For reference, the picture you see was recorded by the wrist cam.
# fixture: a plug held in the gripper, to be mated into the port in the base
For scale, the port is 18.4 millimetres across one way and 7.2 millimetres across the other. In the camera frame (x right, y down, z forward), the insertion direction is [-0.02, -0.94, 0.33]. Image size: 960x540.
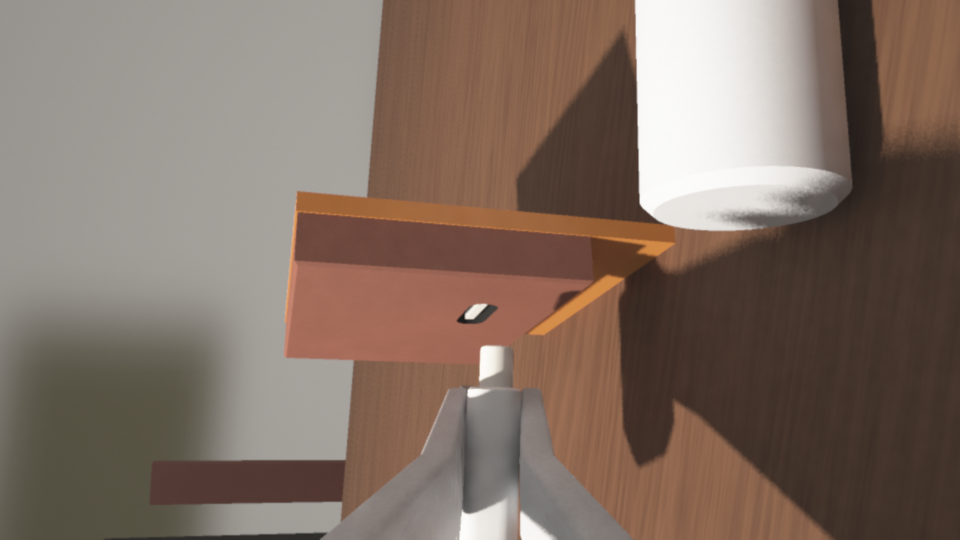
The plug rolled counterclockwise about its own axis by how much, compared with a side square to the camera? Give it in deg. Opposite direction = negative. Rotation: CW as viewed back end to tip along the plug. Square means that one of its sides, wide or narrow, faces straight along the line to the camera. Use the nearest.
3

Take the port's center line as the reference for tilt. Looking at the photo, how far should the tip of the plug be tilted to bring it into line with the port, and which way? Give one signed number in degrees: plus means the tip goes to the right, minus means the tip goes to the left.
-4°

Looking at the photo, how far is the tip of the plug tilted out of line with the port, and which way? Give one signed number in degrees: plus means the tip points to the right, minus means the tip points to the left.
4°

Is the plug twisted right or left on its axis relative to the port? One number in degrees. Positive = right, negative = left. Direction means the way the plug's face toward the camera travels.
-19

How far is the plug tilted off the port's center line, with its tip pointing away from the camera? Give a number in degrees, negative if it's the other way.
-5

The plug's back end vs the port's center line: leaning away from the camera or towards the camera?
Away

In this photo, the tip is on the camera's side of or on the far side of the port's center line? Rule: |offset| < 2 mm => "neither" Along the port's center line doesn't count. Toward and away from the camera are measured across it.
Camera's side

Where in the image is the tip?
[498, 351]

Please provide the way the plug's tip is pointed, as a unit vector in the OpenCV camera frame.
[0.04, -0.97, 0.26]

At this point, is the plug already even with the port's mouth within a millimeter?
No

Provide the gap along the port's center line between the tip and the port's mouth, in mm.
13.2 mm

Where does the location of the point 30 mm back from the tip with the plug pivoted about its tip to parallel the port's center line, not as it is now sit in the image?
[502, 498]

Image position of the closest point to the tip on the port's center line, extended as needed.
[477, 368]

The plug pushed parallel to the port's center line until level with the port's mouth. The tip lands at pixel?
[496, 292]

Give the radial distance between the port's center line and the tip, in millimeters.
18.3 mm
